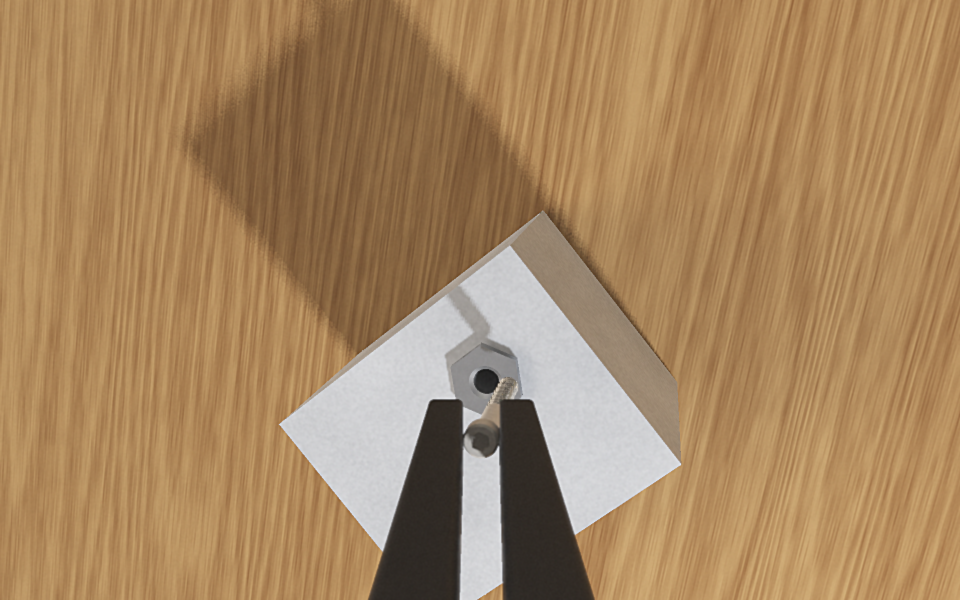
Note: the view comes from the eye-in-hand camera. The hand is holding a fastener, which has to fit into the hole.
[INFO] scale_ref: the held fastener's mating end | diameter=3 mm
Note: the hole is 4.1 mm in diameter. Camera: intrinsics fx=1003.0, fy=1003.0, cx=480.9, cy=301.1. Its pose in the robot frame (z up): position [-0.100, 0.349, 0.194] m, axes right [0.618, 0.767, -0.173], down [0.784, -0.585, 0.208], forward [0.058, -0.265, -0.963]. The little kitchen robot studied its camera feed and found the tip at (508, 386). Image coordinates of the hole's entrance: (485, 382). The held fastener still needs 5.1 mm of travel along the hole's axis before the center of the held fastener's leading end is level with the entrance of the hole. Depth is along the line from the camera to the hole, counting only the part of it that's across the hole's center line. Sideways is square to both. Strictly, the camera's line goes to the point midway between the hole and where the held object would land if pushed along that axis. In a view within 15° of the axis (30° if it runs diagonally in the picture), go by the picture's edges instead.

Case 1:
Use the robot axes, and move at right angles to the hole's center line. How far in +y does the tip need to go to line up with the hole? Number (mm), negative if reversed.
-4.1
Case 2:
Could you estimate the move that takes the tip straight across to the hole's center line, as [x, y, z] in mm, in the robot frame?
[-1.8, -4.1, 0.0]
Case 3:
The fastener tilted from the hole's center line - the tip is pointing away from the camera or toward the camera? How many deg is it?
0°
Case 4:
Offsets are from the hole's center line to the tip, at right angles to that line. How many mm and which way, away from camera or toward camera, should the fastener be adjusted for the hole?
3.1 mm away from the camera.
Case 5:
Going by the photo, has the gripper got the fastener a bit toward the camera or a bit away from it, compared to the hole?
A bit toward the camera, 3.1 mm.
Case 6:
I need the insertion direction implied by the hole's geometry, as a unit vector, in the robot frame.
[0.00, 0.00, -1.00]
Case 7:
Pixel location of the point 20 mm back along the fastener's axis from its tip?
(486, 430)
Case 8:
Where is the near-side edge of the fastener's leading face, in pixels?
(513, 377)
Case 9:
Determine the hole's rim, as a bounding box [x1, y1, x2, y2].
[472, 369, 498, 395]
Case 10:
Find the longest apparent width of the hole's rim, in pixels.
26 px
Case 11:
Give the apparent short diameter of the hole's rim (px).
25 px
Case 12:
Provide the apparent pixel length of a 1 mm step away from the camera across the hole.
6.1
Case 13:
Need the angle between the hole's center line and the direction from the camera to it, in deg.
19°
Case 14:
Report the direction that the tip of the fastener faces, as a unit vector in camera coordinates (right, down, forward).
[0.17, -0.21, 0.96]
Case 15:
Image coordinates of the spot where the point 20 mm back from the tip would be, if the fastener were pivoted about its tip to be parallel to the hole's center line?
(486, 430)
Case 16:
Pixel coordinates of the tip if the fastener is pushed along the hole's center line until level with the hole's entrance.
(513, 376)
